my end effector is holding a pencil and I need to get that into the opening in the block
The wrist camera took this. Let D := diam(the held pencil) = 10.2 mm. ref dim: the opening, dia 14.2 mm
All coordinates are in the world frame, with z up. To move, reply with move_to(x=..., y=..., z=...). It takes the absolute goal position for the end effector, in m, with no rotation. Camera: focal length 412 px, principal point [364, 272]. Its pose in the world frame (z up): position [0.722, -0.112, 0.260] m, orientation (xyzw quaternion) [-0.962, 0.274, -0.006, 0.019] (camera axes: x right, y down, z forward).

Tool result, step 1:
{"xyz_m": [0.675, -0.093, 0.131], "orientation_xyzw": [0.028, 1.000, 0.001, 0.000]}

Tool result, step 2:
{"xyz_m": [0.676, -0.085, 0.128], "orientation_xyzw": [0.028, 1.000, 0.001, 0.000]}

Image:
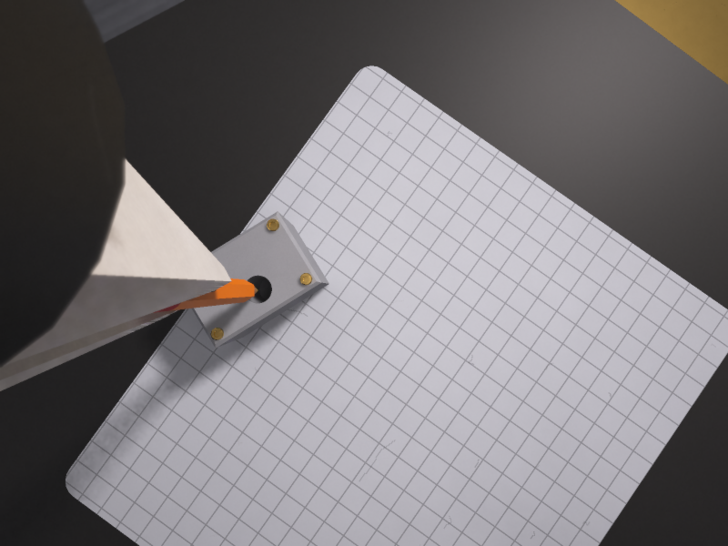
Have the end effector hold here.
move_to(x=0.676, y=-0.085, z=0.128)

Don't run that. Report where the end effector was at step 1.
[0.675, -0.093, 0.131]

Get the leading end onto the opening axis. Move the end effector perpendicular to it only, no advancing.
move_to(x=0.676, y=-0.084, z=0.128)
